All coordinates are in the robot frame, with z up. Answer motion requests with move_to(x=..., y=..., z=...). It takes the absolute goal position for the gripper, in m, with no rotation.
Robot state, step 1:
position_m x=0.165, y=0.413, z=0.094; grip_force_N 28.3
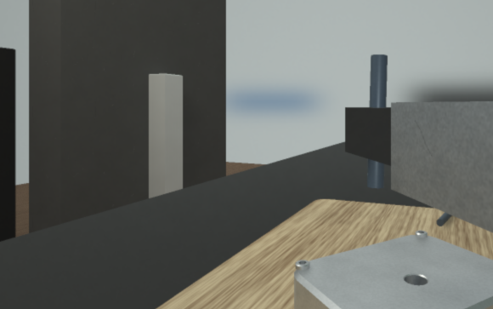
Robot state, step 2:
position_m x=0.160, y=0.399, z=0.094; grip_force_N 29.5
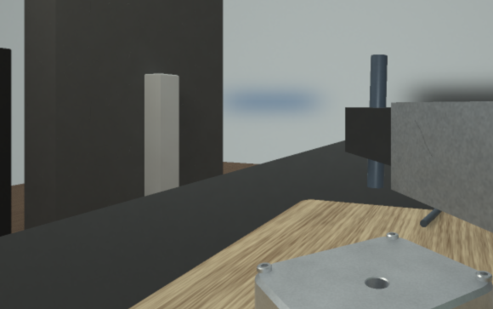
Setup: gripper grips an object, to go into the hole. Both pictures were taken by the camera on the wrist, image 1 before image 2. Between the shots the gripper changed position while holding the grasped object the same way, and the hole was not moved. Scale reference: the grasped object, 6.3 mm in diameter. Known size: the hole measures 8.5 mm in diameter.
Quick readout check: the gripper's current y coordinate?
0.399 m
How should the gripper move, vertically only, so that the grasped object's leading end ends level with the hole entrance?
move_to(x=0.160, y=0.399, z=0.060)
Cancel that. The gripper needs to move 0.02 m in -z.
move_to(x=0.160, y=0.399, z=0.074)
